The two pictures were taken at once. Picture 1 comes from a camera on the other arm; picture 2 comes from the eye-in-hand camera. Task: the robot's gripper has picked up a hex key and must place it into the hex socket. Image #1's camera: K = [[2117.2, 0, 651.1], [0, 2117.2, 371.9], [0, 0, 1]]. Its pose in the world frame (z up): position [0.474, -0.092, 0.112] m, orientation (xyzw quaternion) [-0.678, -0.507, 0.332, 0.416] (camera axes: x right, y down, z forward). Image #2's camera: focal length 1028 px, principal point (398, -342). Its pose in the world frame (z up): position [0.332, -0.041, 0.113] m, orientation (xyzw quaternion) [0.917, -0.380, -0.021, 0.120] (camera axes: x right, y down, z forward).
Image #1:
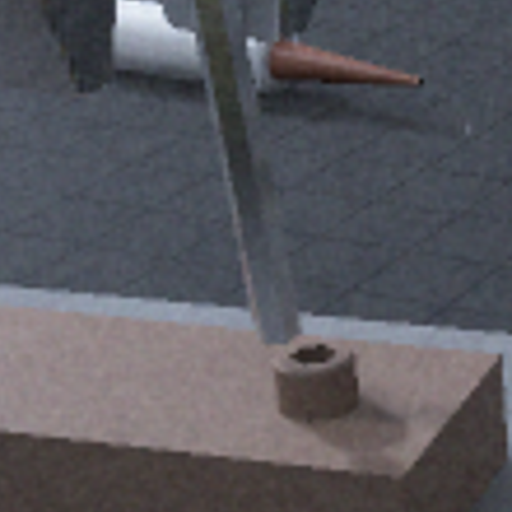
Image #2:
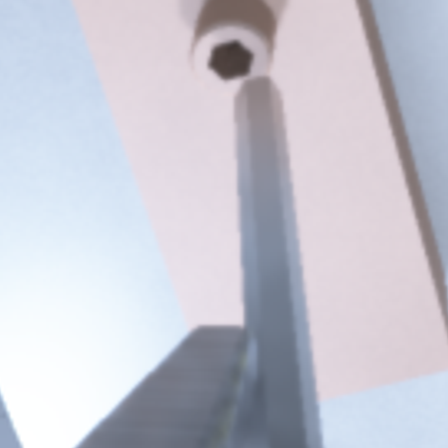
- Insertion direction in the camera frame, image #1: [0.03, 0.90, 0.43]
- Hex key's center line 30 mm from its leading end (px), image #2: (279, 365)
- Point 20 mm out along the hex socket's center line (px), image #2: (204, 215)
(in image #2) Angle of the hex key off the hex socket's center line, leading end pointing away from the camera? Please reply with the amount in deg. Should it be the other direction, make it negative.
3
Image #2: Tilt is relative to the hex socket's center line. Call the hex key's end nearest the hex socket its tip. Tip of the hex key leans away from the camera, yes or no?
Yes
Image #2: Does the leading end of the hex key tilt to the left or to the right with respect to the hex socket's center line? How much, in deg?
Left, 7°
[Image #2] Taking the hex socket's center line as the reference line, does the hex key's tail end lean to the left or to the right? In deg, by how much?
Right, 7°
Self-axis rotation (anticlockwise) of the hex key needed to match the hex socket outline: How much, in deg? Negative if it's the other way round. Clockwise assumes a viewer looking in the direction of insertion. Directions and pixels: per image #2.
14
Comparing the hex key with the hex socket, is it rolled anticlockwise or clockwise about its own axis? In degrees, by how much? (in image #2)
Clockwise, 14°
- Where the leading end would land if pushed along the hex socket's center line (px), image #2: (259, 74)
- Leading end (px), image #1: (279, 336)
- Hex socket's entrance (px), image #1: (313, 354)
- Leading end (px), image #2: (257, 93)
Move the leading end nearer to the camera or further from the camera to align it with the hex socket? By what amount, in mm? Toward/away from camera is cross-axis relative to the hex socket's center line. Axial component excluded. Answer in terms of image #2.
Nearer, 1.2 mm
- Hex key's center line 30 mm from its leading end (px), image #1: (224, 58)
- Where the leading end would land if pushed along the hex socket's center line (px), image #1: (282, 362)
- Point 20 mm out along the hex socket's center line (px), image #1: (293, 166)
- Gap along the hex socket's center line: 2.9 mm
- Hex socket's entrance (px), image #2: (230, 60)
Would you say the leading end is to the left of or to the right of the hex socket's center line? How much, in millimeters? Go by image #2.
Right, 3.0 mm
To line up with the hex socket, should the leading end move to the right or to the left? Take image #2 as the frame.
Left
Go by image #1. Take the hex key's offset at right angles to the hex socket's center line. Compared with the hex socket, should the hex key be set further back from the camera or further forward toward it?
Further back
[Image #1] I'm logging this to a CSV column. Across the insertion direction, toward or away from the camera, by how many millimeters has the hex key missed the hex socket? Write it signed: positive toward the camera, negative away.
1.0
